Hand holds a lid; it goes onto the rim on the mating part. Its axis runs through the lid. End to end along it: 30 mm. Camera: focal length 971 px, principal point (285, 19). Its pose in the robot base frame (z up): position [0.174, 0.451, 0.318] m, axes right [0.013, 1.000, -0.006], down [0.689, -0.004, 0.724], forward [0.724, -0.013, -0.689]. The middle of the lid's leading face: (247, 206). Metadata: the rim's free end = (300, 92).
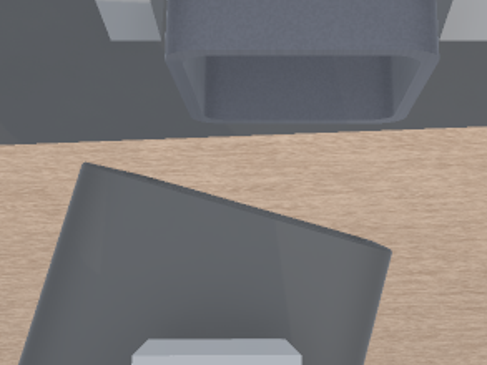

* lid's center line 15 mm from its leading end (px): (217, 310)
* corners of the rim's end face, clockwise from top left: (159, 49), (445, 49), (402, 123), (193, 123)
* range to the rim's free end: 14.4 cm
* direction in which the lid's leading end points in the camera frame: [0.27, -0.95, 0.18]
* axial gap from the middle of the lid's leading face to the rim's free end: 16.5 mm
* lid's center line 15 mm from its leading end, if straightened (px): (245, 315)
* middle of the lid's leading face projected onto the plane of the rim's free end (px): (248, 94)
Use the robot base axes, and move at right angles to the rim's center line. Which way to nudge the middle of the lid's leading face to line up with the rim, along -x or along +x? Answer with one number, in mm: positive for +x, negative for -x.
-1.4
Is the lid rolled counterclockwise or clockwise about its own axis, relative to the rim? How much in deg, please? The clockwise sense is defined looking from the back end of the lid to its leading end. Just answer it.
counterclockwise, 1.1 degrees
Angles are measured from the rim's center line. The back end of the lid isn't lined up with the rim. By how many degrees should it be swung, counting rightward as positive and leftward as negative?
+15.6°
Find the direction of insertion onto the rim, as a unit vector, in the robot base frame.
[-0.44, 0.00, -0.90]
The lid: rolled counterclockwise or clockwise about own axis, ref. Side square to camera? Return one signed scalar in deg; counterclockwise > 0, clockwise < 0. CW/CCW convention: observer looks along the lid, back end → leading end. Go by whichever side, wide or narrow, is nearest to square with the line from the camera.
4.1
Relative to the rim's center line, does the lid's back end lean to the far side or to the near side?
far side
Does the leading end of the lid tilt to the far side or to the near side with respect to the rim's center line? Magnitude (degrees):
near side, 6.6 degrees
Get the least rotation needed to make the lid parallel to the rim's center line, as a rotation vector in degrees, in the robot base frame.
[-14, -6, 7]
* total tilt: 16.9 degrees
